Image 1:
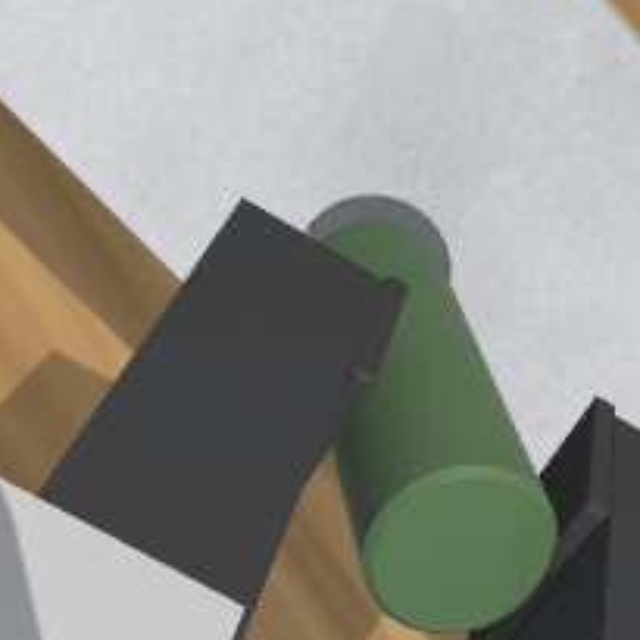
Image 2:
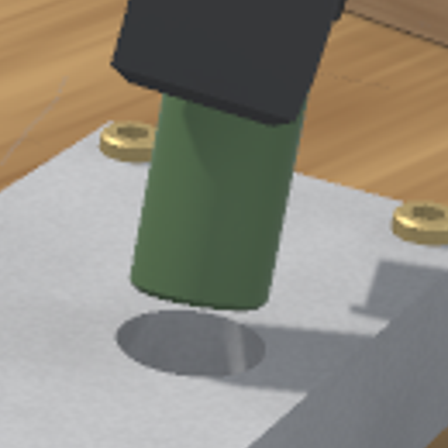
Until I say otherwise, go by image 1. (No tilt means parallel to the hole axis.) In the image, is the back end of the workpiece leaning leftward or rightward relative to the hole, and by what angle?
Rightward, 15°
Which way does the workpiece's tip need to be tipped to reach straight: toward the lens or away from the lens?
Away from the lens, by 5°.
